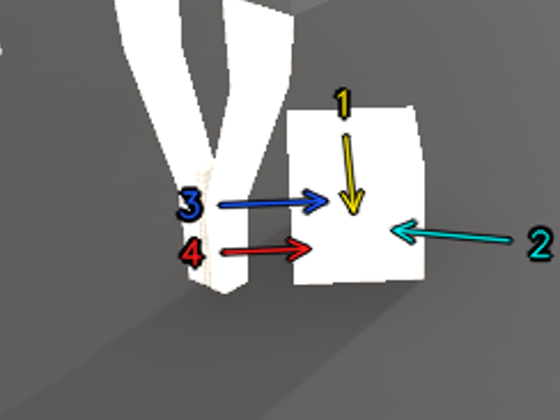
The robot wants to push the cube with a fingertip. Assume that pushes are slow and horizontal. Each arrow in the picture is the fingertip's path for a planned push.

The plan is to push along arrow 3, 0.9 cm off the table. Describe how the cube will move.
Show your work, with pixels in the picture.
The push goes from (221, 205) to (324, 201).
In the picture, it goes mostly right.
The center of mass is at (354, 194). Projected to the push's height, it's at (355, 225).
The push's line passes above the center of mass.
Pushing right, above the center of mass, turns it clockwise.
Answer: It slides, and turns clockwise by about 30° (seen from above).
